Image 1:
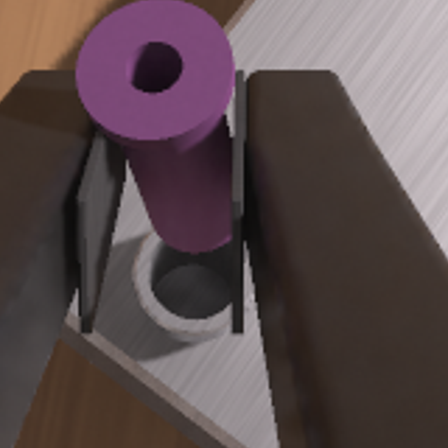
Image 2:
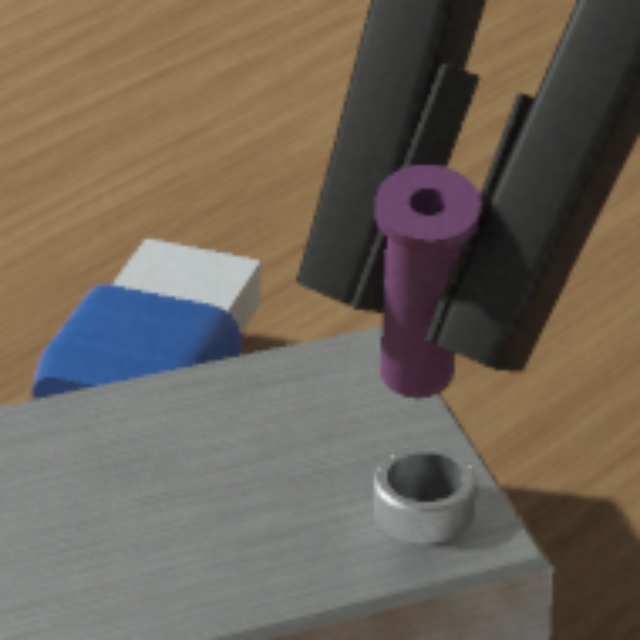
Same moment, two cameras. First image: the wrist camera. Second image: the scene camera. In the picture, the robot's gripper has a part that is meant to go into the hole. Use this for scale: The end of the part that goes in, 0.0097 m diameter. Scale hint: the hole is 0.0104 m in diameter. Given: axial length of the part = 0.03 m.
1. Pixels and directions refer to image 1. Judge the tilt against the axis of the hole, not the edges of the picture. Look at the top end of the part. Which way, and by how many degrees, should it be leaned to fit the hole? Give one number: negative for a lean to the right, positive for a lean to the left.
-8°
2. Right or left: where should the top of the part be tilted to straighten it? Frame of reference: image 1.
right
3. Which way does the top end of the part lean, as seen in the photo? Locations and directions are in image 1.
Left
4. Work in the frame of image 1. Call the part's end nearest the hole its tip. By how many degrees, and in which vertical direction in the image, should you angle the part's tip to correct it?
10° up
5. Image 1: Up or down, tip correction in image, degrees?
Up 10°
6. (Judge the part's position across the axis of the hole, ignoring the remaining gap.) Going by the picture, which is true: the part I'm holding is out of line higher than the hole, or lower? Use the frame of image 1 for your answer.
higher
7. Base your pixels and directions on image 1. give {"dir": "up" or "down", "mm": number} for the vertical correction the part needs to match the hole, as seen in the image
{"dir": "down", "mm": 3.1}
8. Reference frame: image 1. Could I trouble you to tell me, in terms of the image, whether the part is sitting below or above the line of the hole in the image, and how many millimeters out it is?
Above, 3.1 mm
